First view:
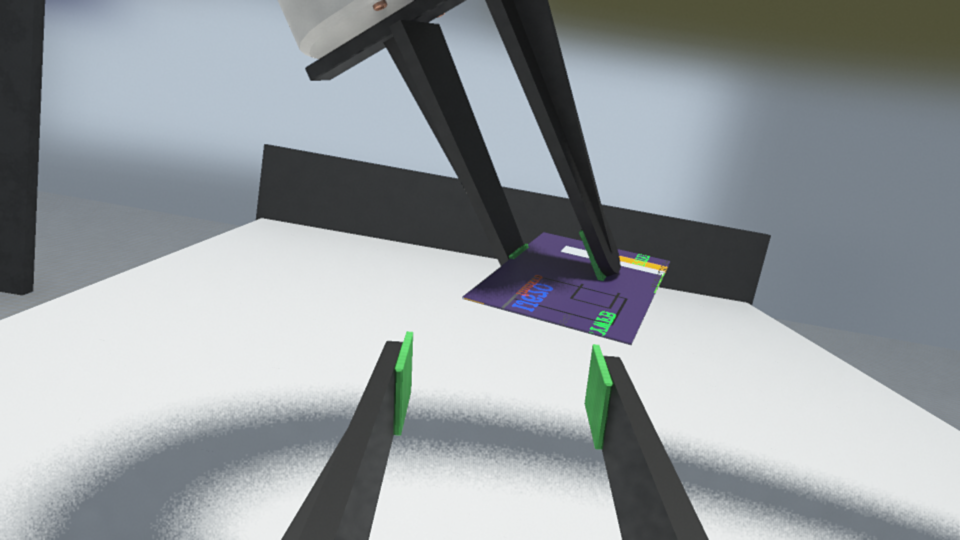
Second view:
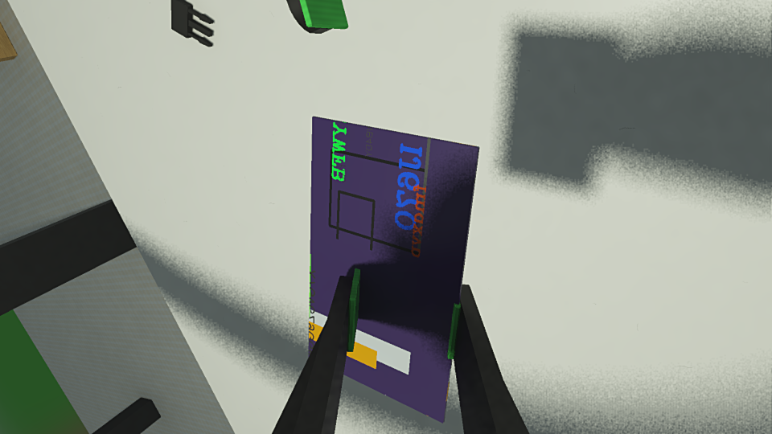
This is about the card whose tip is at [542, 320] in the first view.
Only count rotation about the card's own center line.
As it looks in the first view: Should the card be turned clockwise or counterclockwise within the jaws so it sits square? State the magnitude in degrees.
Counterclockwise, 32 deg

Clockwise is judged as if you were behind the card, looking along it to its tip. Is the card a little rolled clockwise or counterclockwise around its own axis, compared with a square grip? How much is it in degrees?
Counterclockwise, 32 deg

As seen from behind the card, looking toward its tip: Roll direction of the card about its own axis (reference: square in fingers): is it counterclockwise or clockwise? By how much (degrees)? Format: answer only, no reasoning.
Counterclockwise, 32 deg
